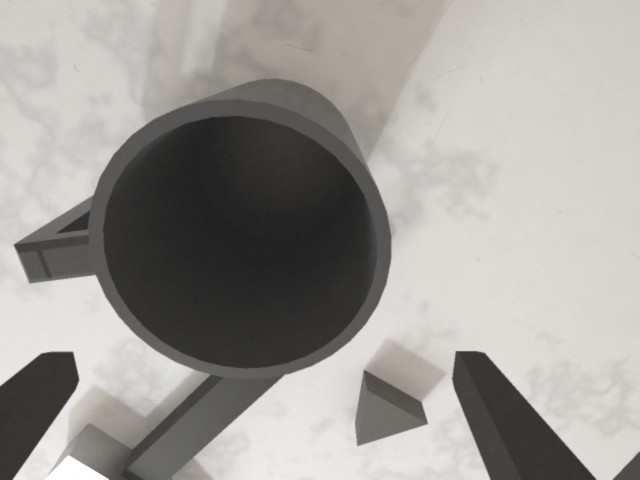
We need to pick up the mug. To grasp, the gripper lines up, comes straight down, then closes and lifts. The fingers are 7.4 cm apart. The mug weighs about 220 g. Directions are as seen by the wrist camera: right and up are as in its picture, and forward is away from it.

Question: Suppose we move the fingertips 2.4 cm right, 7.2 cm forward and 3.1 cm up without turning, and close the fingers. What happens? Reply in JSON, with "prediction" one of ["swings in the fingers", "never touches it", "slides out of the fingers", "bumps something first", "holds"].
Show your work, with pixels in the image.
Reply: Open fingertips: [252, 222] and [463, 222]
Their height above the table: 5.0 cm
Way in: clear.
The fingers overlap it by 5.0 cm from their tips.
Width at the pads: 0.6 cm
Once gripped, the pads press on it head-on.
Weight: about 220 g
Center of mass: [247, 194], 4.0 cm horizontally from the middle of where it's gripped
The pads can hold that.
Answer: {"prediction": "holds"}

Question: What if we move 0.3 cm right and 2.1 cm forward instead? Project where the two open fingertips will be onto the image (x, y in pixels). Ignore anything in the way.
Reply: [132, 342] and [439, 341]

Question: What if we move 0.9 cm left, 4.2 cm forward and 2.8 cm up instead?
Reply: [121, 228] and [379, 228]

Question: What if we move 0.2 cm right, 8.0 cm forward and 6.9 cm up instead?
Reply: [194, 119] and [395, 120]

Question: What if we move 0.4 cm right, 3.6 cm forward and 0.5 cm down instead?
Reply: [161, 348] and [431, 347]
